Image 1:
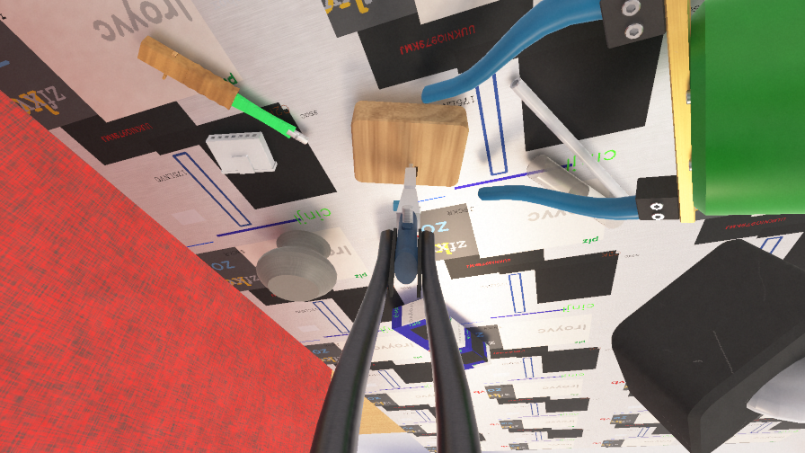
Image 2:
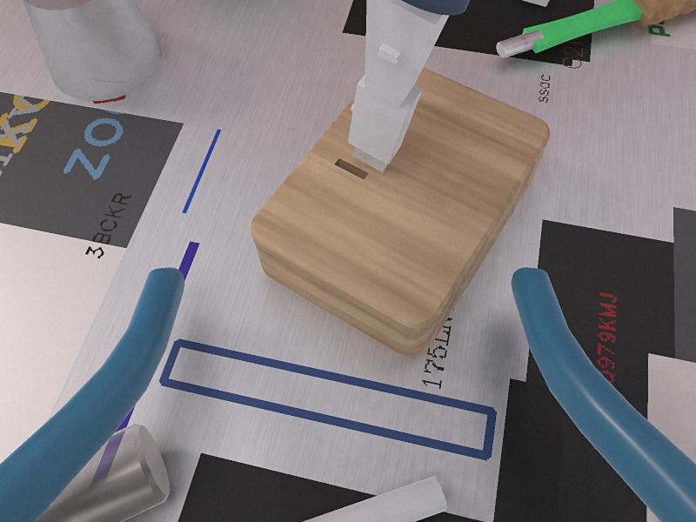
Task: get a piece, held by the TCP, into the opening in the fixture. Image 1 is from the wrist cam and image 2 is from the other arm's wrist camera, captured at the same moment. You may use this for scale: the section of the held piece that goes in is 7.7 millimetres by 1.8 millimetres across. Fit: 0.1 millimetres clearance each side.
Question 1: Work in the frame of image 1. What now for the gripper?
Swing the piece's rear end 9° to the far side, pivoting on its tip. Twist it 3° clockwise, as seen from its rear end. Shift the piece 3 mm right and 3 mm to the far side. Then slide it straight in.
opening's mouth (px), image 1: (415, 171)
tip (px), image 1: (410, 169)
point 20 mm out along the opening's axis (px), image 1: (415, 196)
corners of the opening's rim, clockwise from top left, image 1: (414, 166), (418, 166), (417, 176), (413, 176)
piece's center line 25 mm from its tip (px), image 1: (409, 194)
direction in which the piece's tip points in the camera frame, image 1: [0.04, -0.64, 0.77]
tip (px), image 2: (369, 161)
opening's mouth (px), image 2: (351, 168)
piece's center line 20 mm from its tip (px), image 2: (385, 103)
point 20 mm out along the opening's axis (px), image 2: (349, 106)
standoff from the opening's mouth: 1 mm
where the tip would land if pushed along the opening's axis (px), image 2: (369, 165)
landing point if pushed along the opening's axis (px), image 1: (411, 167)
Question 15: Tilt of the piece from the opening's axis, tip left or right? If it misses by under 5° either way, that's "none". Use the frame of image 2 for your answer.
left
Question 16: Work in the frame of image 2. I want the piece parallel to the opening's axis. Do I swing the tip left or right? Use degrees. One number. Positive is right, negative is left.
8
